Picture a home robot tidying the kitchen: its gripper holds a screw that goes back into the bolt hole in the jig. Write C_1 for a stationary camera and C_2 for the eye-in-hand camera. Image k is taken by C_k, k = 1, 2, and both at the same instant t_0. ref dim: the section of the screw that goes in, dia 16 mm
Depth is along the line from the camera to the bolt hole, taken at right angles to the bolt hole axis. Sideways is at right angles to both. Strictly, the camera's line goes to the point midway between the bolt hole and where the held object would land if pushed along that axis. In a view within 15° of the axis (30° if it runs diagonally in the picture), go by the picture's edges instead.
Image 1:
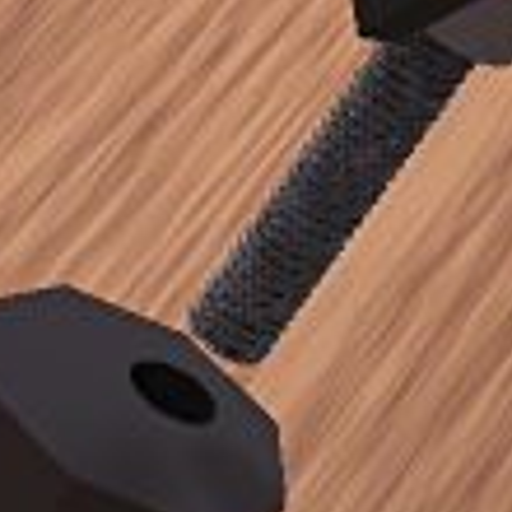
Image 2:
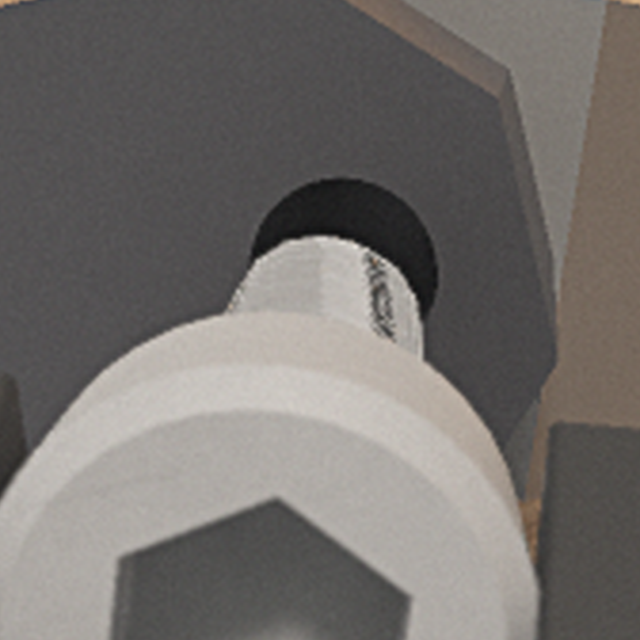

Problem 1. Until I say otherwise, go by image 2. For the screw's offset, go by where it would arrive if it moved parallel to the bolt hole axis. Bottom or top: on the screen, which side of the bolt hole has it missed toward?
bottom
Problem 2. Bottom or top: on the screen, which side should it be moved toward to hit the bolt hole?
top
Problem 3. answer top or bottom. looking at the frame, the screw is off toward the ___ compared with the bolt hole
bottom
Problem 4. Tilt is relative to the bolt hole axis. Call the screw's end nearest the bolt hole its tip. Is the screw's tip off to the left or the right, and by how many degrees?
The left, 4°
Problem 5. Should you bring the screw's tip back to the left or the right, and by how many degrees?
The right, 4°
